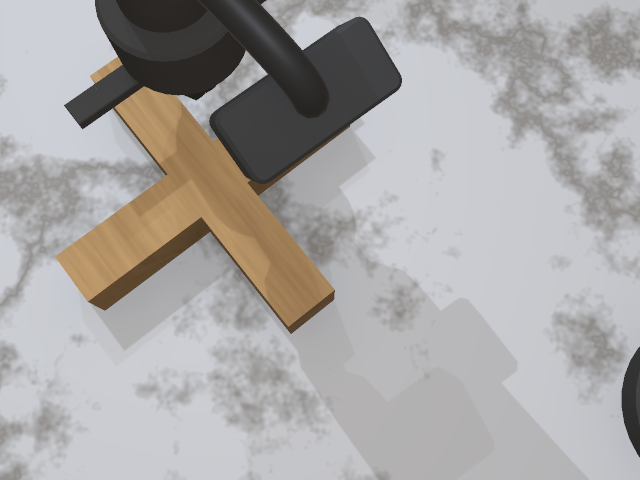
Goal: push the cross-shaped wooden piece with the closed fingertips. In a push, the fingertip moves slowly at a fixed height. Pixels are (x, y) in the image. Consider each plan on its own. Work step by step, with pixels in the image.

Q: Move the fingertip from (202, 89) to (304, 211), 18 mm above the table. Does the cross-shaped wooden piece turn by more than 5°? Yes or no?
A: Center of mass: (211, 187)
Looking along the push, its line passes 28 mm left of the center of mass.
Pushing on the left turns it clockwise.
Answer: Yes

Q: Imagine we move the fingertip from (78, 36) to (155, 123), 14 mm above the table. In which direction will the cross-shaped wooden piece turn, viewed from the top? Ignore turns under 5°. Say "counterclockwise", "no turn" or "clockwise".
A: Center of mass: (211, 187)
The line of the push goes through the center of mass.
That leaves almost no lever to turn it.
Answer: no turn

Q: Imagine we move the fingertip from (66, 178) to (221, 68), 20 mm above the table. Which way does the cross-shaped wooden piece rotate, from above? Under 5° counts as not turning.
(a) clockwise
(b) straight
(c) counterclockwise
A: Center of mass: (211, 187)
Looking along the push, its line passes 48 mm left of the center of mass.
Pushing on the left turns it clockwise.
Answer: a

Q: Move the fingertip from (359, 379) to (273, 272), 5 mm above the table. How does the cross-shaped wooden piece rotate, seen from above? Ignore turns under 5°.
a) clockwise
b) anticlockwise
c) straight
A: Center of mass: (211, 187)
Looking along the push, its line passes 2 mm left of the center of mass.
That leaves almost no lever to turn it.
Answer: c

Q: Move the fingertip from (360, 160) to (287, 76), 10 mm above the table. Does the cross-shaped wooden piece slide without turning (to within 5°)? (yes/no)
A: Center of mass: (211, 187)
Looking along the push, its line passes 70 mm right of the center of mass.
Pushing on the right turns it counterclockwise.
Answer: no

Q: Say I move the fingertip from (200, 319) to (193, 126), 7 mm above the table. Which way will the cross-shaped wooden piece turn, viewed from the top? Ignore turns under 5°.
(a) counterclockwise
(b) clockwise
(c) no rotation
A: Center of mass: (211, 187)
Looking along the push, its line passes 9 mm left of the center of mass.
Pushing on the left turns it clockwise.
Answer: b

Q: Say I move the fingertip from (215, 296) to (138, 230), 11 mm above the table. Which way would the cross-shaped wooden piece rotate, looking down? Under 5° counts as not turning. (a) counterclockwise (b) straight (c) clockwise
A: Center of mass: (211, 187)
Looking along the push, its line passes 41 mm left of the center of mass.
Pushing on the left turns it clockwise.
Answer: c

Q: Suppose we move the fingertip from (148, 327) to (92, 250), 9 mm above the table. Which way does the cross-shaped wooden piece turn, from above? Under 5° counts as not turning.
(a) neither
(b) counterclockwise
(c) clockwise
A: Center of mass: (211, 187)
Looking along the push, its line passes 67 mm left of the center of mass.
Pushing on the left turns it clockwise.
Answer: c
